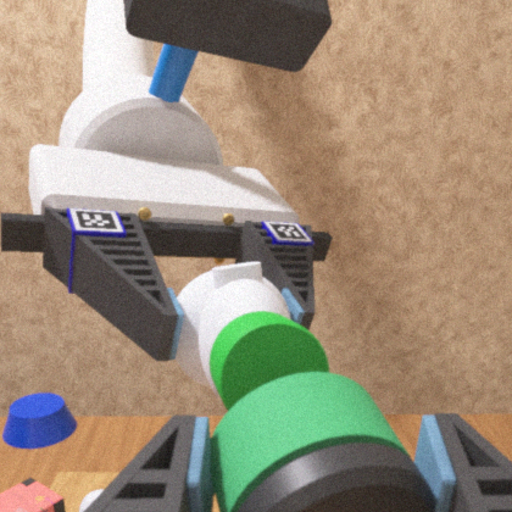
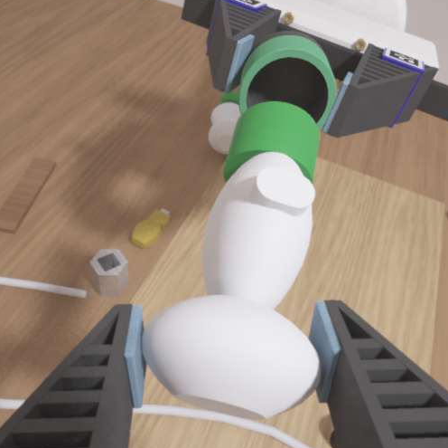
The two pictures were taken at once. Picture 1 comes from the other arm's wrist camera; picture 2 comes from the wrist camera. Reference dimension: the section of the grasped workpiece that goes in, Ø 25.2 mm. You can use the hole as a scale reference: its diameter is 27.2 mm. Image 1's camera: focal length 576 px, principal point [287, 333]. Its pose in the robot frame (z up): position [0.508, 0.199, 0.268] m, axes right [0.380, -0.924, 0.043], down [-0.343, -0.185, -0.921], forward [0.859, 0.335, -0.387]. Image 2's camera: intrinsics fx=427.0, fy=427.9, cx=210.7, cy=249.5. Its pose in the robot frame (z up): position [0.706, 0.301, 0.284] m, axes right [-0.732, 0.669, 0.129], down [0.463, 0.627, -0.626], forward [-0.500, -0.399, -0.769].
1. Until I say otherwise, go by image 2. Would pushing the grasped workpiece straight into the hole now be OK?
No. Swing the grasped workpiece's rear end 12 degrees right and 22 degrees toward the camera, pivoting on its tip. Move the grasped workpiece 3.7 mm right and 1.2 mm toward the camera. Then guide it straight in.
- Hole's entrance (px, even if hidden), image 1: [294, 442]
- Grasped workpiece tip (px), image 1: [276, 378]
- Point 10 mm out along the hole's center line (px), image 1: [279, 407]
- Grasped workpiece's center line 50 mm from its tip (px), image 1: [240, 339]
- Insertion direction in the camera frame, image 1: [0.30, 0.54, -0.79]
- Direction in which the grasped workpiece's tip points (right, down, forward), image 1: [0.24, 0.16, -0.96]
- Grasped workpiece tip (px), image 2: [277, 132]
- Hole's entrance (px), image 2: [286, 99]
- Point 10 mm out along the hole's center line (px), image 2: [287, 111]
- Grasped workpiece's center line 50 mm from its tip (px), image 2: [245, 283]
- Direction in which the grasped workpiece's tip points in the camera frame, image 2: [0.23, -0.87, 0.44]
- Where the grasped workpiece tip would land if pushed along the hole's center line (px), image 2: [275, 104]
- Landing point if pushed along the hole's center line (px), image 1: [309, 449]
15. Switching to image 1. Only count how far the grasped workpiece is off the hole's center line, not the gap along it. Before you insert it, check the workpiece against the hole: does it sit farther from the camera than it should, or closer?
Farther
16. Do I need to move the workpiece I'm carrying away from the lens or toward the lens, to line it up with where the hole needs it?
I need to move it toward the lens.
